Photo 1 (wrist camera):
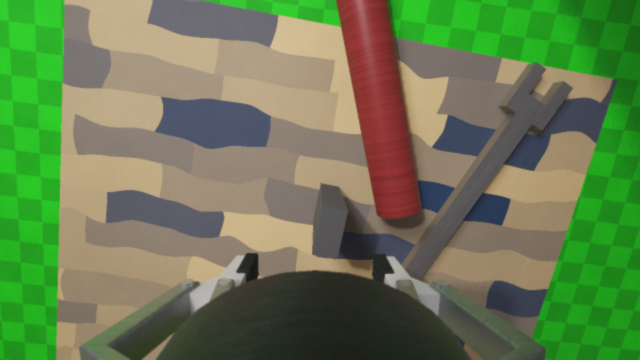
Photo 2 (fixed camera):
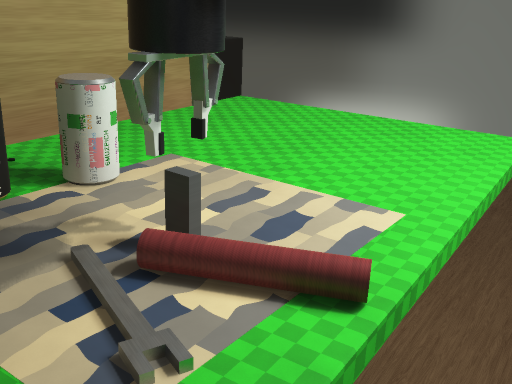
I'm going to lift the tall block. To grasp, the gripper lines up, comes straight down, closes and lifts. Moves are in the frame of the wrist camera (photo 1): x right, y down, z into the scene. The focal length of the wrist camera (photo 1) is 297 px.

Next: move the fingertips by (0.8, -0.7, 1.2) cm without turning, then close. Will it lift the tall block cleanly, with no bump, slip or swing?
No

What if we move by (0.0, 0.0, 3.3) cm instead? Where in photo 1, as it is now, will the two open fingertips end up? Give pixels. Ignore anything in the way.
(269, 249) and (363, 250)

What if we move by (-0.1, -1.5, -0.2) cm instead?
(256, 236) and (371, 237)
